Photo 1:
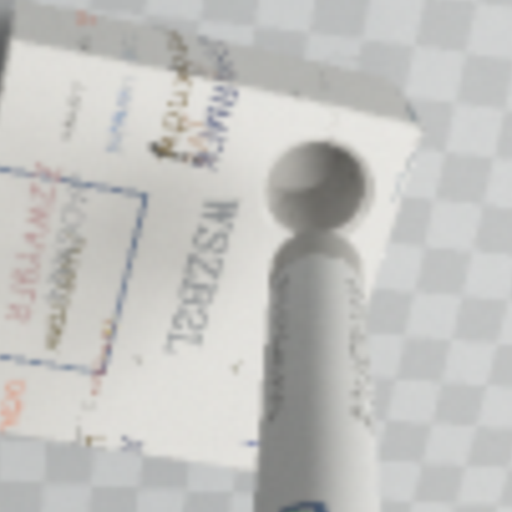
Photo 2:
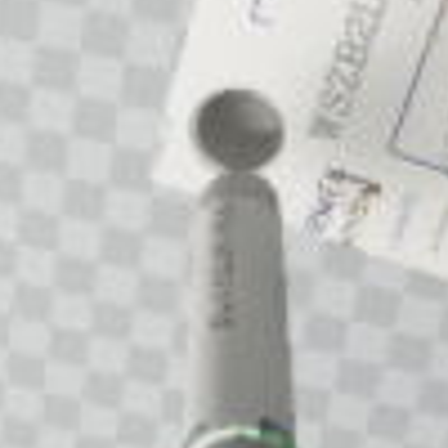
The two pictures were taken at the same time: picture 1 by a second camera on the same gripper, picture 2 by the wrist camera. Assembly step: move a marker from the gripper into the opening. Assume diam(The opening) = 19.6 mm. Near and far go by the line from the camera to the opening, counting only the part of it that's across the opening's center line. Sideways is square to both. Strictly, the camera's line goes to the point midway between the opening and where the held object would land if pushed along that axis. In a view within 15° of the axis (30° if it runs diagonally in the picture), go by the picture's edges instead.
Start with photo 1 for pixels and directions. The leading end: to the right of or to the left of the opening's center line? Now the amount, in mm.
Left, 5.3 mm

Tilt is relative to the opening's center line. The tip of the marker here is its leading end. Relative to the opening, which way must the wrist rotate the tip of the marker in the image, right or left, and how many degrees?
Left, 9 degrees

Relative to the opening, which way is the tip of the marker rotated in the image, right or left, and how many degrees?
Right, 9 degrees

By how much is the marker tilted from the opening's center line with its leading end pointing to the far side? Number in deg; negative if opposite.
4

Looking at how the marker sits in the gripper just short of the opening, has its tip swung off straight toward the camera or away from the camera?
Its tip has swung 4° away from the camera.

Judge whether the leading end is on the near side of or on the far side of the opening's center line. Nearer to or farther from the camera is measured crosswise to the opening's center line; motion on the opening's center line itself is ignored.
Near side

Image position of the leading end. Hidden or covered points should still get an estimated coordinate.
(316, 269)

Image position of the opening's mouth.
(316, 192)

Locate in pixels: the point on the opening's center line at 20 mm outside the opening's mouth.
(334, 234)

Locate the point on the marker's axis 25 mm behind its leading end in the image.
(316, 338)

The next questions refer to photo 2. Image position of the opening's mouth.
(239, 133)

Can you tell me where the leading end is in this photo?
(239, 205)

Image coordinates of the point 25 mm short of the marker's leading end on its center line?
(239, 266)

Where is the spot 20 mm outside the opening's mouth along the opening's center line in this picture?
(223, 168)

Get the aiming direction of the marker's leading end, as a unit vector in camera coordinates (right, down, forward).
[0.01, -0.53, 0.85]

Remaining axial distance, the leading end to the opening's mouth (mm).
35.8 mm

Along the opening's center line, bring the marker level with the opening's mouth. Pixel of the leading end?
(266, 138)

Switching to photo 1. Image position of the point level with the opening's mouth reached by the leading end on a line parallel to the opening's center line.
(285, 191)
